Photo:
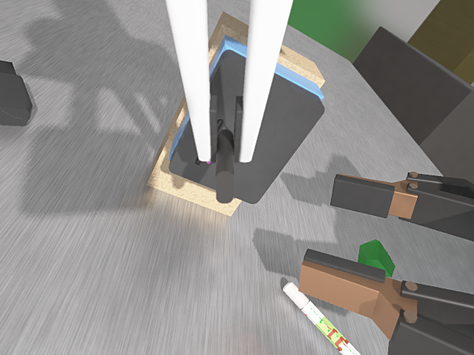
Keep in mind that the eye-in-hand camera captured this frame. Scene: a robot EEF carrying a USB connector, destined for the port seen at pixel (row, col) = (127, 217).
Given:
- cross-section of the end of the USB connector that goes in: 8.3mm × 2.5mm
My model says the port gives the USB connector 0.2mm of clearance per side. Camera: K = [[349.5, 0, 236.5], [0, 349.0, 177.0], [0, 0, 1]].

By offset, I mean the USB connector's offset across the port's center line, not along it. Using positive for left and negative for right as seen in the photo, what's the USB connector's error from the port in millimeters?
-3.4 mm
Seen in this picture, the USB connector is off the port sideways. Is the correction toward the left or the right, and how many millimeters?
Toward the left, 3.4 mm
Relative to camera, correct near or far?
Far
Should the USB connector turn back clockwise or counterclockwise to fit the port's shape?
clockwise
